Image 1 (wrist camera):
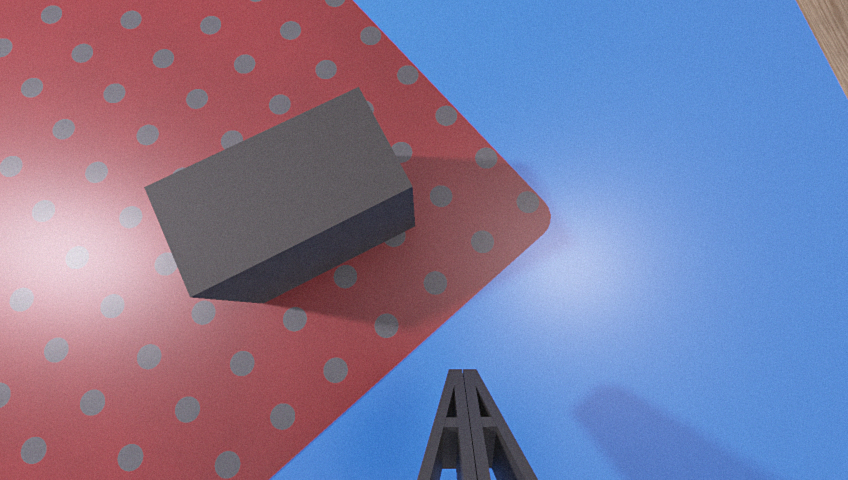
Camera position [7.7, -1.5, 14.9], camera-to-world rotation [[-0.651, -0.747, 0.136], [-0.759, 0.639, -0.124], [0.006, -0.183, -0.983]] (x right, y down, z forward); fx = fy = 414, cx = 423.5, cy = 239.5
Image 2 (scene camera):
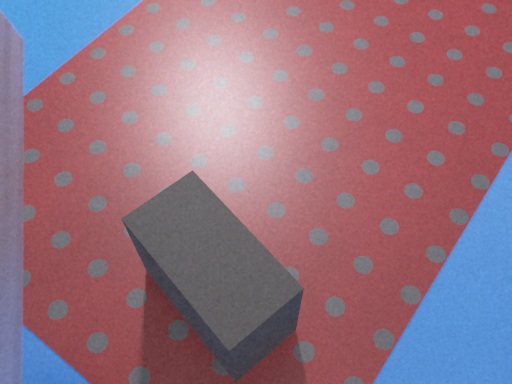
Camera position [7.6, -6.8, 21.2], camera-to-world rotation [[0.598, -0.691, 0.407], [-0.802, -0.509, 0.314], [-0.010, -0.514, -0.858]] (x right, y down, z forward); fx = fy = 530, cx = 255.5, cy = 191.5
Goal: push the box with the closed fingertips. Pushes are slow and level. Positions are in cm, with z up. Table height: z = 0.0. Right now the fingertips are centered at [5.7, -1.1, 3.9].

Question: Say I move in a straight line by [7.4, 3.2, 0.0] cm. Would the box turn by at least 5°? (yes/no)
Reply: yes

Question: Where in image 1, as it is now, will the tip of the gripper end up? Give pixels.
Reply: [190, 249]

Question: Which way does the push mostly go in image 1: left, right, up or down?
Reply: left

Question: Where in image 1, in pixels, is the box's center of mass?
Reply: [304, 210]

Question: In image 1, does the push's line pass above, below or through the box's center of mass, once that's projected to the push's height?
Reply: Below it
